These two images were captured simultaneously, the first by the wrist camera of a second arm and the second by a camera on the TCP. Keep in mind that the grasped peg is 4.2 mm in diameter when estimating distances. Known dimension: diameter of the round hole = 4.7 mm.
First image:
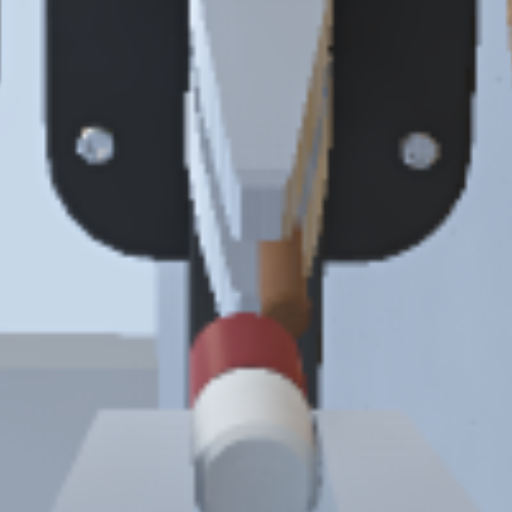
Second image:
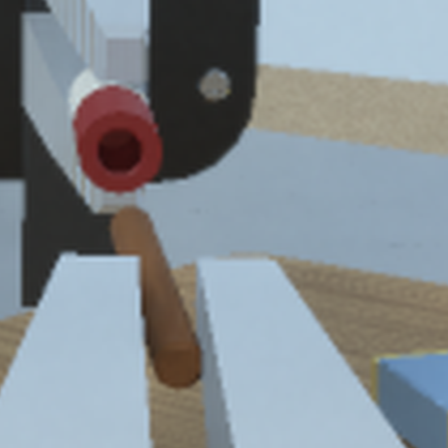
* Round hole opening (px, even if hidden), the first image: [244, 366]
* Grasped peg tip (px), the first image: [285, 318]
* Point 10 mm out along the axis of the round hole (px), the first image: [240, 327]
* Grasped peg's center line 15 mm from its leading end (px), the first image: [282, 275]
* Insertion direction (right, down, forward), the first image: [0.01, 0.28, -0.96]
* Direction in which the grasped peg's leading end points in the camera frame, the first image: [-0.02, 0.24, -0.97]
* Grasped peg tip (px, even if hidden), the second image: [130, 225]
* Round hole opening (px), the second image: [120, 152]
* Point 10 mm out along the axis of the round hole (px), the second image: [126, 177]
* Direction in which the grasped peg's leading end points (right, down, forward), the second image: [-0.09, -0.26, 0.96]
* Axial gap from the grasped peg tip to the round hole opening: 13.4 mm
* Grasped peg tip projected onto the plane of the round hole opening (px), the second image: [121, 188]
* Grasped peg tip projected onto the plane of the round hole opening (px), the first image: [294, 369]
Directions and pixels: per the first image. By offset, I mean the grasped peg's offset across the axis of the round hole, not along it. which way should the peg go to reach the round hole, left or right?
left
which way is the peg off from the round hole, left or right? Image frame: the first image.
right
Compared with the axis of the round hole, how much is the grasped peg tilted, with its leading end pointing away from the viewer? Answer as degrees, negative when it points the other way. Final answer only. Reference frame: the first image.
-3
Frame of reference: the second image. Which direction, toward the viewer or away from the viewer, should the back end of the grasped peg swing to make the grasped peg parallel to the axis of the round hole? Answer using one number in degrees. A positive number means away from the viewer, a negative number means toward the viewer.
-3
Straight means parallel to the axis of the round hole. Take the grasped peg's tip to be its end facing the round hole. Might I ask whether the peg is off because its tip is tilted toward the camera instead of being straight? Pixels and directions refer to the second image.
Yes
